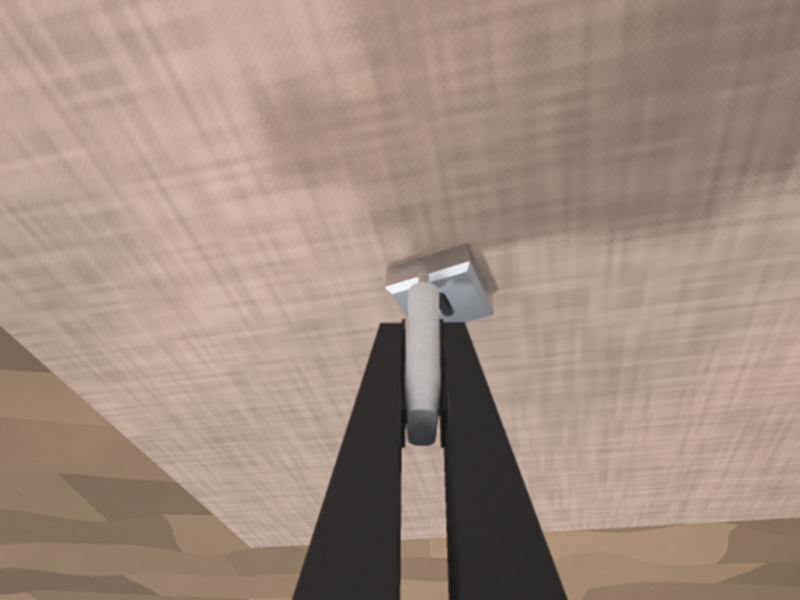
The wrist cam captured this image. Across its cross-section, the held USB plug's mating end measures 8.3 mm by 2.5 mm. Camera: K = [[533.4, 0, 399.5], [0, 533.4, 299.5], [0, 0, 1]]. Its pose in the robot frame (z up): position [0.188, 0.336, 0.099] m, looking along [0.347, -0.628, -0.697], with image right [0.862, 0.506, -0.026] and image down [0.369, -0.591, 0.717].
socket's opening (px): (443, 304)
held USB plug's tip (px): (423, 284)
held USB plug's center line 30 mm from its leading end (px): (422, 391)
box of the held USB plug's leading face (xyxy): [418, 270, 429, 297]
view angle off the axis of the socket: 46 deg
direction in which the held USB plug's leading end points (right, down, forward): [0.04, -0.70, 0.72]
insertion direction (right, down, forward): [0.03, -0.72, 0.70]
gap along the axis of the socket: 3 mm
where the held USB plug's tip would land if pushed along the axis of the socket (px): (423, 276)
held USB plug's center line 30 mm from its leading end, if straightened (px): (424, 393)
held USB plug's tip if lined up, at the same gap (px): (444, 312)

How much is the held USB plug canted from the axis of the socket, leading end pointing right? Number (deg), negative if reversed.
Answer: +1

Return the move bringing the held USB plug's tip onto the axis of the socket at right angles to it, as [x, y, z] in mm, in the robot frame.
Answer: [9.2, -5.4, 0.0]

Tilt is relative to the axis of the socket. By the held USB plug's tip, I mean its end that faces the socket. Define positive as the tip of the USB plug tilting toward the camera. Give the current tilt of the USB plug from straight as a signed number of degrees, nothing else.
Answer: -2

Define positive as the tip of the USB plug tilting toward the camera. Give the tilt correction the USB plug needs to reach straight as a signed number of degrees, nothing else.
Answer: 2

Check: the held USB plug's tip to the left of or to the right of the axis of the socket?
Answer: left

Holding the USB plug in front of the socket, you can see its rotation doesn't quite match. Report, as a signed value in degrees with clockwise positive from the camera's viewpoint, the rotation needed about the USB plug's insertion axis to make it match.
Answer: -23 degrees

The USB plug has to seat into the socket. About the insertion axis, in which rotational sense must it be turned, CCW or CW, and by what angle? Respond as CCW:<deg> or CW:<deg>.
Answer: CCW:23

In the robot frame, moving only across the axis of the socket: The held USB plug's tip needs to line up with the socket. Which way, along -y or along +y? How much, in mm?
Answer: -y, 5 mm

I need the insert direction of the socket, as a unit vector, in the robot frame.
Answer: [0.00, 0.00, -1.00]

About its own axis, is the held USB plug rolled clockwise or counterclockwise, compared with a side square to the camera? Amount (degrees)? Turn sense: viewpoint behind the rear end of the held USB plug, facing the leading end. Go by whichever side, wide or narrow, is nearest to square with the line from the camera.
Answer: 0 deg

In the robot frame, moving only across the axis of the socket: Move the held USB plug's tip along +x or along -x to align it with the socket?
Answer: +x

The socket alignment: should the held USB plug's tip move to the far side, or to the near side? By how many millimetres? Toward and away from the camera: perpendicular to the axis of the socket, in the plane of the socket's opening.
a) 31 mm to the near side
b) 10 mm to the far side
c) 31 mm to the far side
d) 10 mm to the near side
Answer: b

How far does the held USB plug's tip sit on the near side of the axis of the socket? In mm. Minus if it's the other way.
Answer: +10
